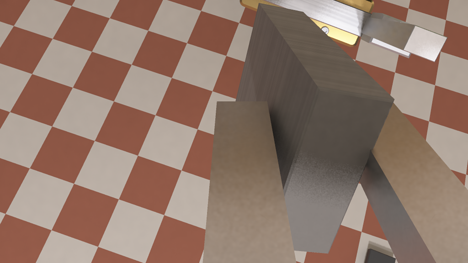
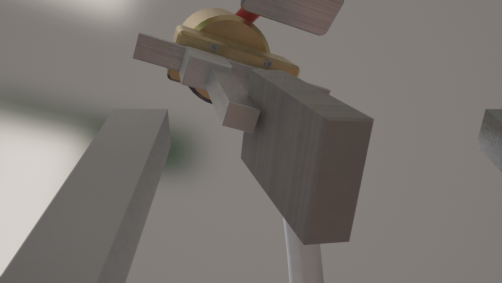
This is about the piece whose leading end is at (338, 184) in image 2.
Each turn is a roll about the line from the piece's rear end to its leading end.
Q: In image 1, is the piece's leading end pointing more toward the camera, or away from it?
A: Away
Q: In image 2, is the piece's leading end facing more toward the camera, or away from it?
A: Toward
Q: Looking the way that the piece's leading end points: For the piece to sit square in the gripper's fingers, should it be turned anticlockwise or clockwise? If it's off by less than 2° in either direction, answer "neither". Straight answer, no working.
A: Anticlockwise
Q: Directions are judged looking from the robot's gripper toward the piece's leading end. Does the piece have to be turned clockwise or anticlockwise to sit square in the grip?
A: Anticlockwise
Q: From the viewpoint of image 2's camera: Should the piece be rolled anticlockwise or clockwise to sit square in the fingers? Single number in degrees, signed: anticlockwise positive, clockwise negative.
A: -12
